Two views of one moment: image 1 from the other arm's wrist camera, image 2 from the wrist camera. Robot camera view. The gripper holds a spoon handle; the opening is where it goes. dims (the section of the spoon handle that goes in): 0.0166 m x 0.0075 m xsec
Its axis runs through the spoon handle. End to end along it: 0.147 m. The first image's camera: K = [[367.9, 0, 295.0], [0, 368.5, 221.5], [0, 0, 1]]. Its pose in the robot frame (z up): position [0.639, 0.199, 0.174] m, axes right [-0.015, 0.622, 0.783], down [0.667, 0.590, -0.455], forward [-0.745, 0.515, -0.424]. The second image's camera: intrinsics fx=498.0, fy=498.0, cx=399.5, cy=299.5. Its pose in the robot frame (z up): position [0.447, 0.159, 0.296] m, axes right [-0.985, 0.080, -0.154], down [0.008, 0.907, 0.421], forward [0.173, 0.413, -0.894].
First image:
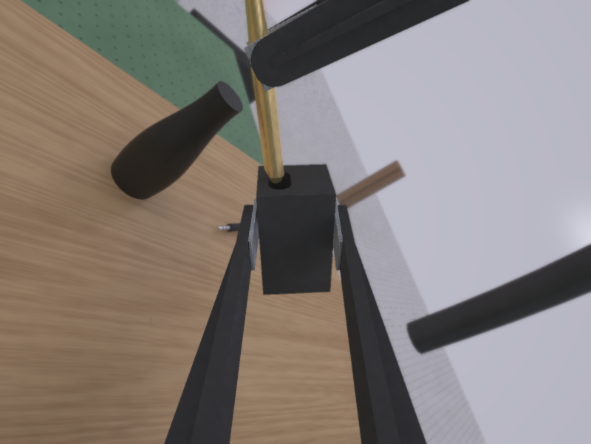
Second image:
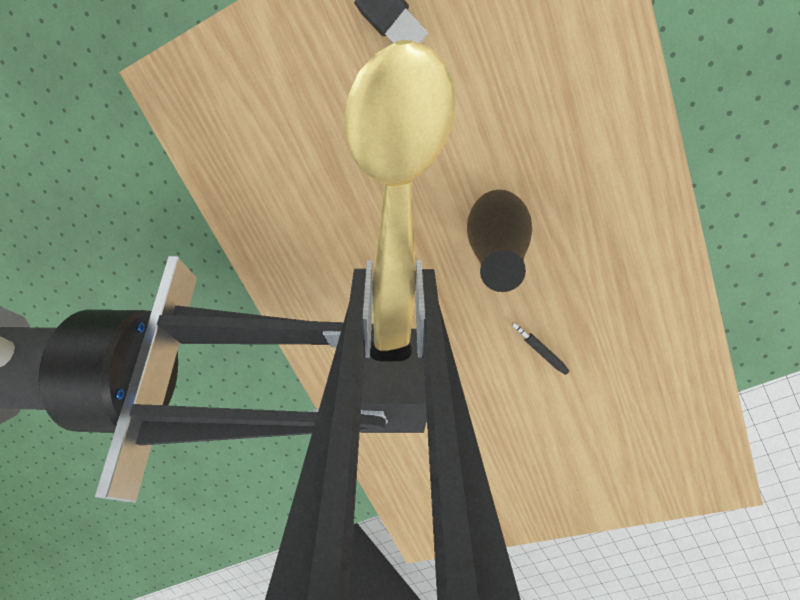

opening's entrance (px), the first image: (279, 180)
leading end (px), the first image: (274, 178)
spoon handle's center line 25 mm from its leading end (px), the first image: (268, 128)
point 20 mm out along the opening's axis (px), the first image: (278, 140)
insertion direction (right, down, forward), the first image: [0.01, 0.85, 0.53]
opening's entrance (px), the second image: (390, 349)
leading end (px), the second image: (392, 345)
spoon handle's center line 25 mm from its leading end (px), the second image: (392, 319)
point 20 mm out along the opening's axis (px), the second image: (390, 332)
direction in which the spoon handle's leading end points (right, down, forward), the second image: [-0.03, 0.51, 0.86]
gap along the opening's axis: 0.4 mm
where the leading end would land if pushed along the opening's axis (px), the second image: (392, 345)
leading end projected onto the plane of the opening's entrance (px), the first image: (274, 179)

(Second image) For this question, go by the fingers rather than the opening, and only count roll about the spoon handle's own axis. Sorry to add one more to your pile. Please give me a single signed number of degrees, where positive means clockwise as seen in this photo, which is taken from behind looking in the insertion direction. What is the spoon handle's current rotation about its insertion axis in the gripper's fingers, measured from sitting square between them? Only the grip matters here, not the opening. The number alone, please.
-13

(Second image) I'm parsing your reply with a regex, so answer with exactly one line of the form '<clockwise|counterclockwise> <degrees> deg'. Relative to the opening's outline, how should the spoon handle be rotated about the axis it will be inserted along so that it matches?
clockwise 13 deg

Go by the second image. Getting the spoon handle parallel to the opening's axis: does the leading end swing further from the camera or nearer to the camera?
further

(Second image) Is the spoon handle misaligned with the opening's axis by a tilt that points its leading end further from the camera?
no

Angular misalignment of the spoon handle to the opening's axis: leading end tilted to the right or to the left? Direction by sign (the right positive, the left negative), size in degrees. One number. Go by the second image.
-1

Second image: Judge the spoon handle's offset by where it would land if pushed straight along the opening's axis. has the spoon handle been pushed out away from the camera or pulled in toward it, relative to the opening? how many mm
pushed out away from the camera, 2.3 mm

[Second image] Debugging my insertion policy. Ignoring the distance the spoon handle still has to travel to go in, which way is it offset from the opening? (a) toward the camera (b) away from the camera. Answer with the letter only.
b
